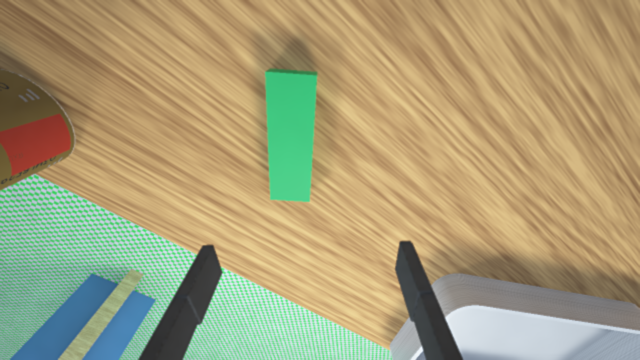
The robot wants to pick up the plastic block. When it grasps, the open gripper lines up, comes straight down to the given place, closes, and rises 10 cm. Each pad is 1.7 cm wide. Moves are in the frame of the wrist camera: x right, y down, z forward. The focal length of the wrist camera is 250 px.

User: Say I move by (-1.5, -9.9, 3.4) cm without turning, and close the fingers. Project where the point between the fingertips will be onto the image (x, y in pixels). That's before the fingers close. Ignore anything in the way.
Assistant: (286, 85)

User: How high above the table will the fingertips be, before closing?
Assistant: 0.5 cm

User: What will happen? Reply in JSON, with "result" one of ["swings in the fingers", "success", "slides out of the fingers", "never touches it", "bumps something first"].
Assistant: {"result": "success"}
